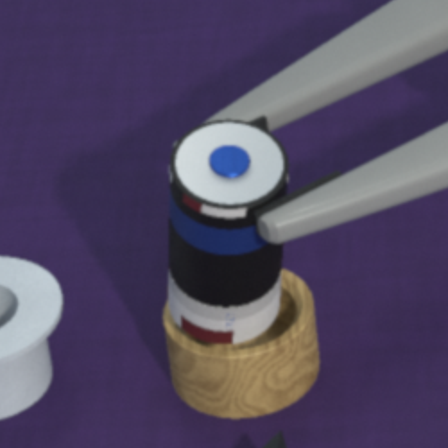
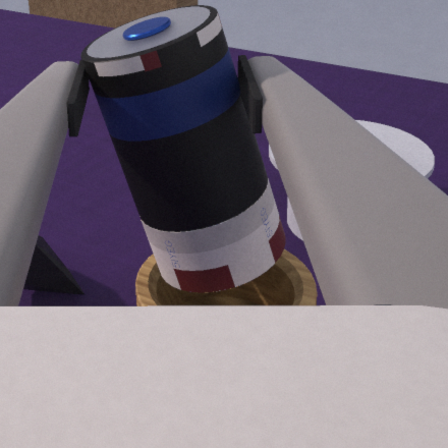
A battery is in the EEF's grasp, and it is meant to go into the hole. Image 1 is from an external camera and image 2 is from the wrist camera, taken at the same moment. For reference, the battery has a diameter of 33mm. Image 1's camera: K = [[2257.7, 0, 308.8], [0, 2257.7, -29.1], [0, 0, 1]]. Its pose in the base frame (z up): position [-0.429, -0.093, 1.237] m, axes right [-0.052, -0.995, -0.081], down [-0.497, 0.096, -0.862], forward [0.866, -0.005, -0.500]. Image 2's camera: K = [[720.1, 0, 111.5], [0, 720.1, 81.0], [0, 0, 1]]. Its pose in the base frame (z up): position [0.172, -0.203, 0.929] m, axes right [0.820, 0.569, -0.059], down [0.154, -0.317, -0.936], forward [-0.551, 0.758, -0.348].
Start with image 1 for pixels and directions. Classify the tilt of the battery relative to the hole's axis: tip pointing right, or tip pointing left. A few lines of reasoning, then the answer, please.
Tip at (223, 299)
50 mm back along its center line: (228, 188)
If it were straight, that would be at (206, 160)
The difference has a component of 18.5 px right
At about 3.56 px/mm, that's 18.5 / 3.56 = 5.2 mm
Its upper end leans asin(5.2 / 50) = 6° that way, so its tip points left
Final answer: Left
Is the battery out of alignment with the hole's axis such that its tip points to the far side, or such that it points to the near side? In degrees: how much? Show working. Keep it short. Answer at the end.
If it were straight, the battery would be seen about 52° from end-on
It's seen about 38° from end-on
Its upper end leans 52 - 38 = 14° to the near side, so its tip points to the far side
Final answer: 14 degrees to the far side
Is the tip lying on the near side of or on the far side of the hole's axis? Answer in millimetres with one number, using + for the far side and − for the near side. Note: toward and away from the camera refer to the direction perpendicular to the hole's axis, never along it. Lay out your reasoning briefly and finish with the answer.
Image 1: tip at (223, 299), hole at (238, 308)
Image 2: tip at (221, 251), hole at (224, 281)
Let g be the gap along the axis, d the offset away from image 1's camera, and s the offset to the right in image 1
s ≈ -3.9 mm
In image 1 it looks 3.0 mm out along the axis: 0.79 g + 0.62 d = 3.0
In image 2 it looks -0.7 mm across the axis (right is positive): 0.92 d - 0.4 s = -0.7
Solving: g = 5.7 mm, d = -2.5 mm
Final answer: -2.5
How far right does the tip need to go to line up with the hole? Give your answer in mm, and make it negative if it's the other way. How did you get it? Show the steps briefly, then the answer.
Tip at (223, 299), hole at (238, 308)
Gap along the axis ≈ 5.7 mm
Pushed straight in, it lands at (225, 314)
Its miss has a component of 13.1 px left
Scale that way ≈ 3.38 px/mm
Offset = 13.1 / 3.38 = 3.9 mm
Final answer: 3.9
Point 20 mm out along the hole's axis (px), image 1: (231, 254)
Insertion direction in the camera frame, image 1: [0.08, 0.86, 0.50]
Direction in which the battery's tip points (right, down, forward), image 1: [-0.05, 0.72, 0.69]
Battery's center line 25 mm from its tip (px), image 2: (193, 166)
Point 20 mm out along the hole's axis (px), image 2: (224, 212)
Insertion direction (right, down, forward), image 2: [0.06, 0.94, 0.35]
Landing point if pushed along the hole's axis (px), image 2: (221, 270)
